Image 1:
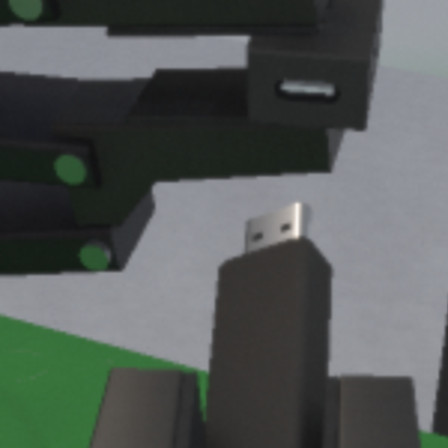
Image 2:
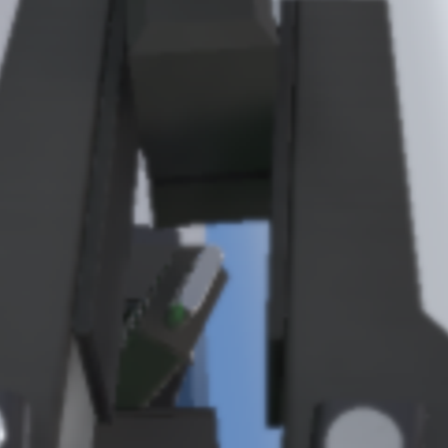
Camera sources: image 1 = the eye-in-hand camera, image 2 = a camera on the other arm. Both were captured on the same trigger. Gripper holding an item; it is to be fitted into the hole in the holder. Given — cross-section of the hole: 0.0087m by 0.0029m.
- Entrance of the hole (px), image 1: (306,92)
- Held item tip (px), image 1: (278,216)
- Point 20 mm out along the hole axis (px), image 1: (286,169)
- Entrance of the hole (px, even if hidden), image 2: (208,145)
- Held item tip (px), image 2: (201,276)
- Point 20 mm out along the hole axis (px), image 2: (214,245)
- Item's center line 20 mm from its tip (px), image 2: (156,336)
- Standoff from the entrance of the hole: 28 mm
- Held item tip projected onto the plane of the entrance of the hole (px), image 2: (191,144)
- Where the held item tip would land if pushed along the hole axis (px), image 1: (307,102)

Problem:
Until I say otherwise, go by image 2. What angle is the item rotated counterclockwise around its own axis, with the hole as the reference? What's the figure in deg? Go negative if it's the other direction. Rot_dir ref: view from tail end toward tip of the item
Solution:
28

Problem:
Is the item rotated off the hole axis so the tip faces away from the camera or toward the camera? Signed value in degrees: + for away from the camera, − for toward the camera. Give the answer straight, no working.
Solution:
-5

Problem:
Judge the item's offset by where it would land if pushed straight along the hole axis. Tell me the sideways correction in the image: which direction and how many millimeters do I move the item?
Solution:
Right, 1 mm

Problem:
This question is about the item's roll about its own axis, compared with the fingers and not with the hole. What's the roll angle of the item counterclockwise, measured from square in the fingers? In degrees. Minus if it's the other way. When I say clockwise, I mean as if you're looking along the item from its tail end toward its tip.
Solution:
28

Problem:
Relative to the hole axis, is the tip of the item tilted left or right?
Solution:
Right

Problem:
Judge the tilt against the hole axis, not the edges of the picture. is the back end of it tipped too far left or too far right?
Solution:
left
